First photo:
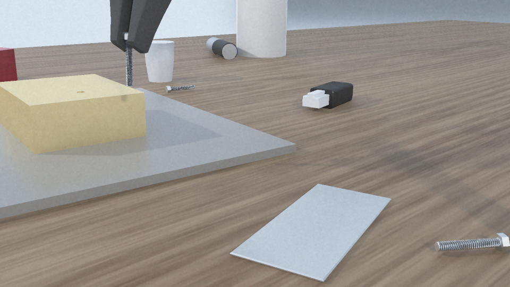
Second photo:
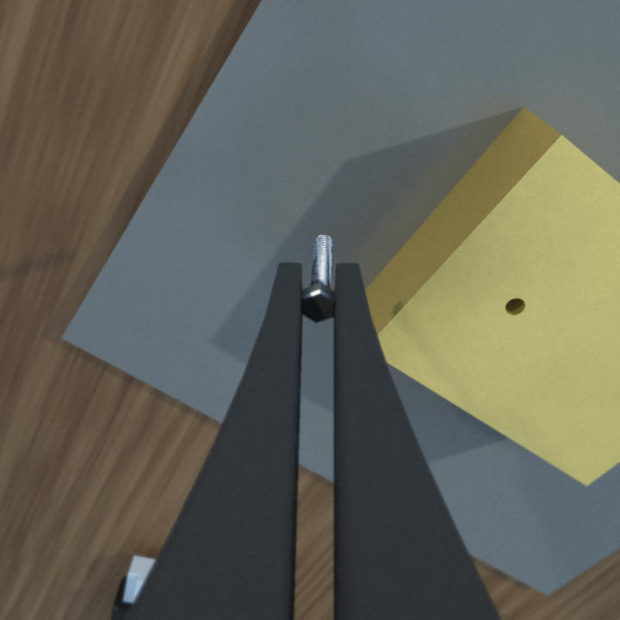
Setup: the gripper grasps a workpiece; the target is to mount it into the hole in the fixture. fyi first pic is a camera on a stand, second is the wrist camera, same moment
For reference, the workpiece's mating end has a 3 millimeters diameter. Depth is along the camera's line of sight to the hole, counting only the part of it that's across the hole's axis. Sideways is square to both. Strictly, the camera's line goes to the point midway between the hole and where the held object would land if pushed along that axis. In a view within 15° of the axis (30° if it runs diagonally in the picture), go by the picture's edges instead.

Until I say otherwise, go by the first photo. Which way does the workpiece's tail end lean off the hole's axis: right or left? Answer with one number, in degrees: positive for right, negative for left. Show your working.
Tip at (129, 86)
10 mm back along its center line: (129, 62)
If it were straight, that would be at (128, 62)
The difference has a component of 0.6 px right
At about 2.43 px/mm, that's 0.6 / 2.43 = 0.2 mm
Its tail end leans asin(0.2 / 10) = 1° that way, so its tip points left
Answer: +1

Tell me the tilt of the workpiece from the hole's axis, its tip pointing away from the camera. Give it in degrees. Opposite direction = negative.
+2

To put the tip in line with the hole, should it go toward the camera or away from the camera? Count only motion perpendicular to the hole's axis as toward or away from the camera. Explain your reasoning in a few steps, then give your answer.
The first photo: tip at (129, 86), hole at (80, 92)
The second photo: tip at (323, 242), hole at (515, 306)
Let g be the gap along the axis, d the offset away from the first photo's camera, and s the offset to the right in the first photo
s ≈ 21.6 mm
In the first photo it looks 1.5 mm out along the axis: 0.98 g + 0.19 d - 0.01 s = 1.5
In the second photo it looks -23.9 mm out along the axis: 0.57 g + 0.82 d + 0.01 s = -23.9
Solving: g = 8.6 mm, d = -35.4 mm
Answer: away

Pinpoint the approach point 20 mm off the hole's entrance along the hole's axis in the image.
(77, 50)

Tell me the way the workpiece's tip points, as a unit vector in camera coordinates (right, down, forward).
[-0.05, 0.95, 0.31]

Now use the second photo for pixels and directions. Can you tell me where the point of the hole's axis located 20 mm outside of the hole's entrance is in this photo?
(548, 367)

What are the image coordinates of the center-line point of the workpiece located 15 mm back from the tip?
(320, 283)

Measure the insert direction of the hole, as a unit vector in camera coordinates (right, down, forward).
[0.02, -0.51, 0.86]

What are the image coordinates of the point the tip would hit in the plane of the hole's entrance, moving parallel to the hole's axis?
(323, 223)

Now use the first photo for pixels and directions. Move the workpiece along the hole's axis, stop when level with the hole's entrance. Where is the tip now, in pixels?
(130, 105)
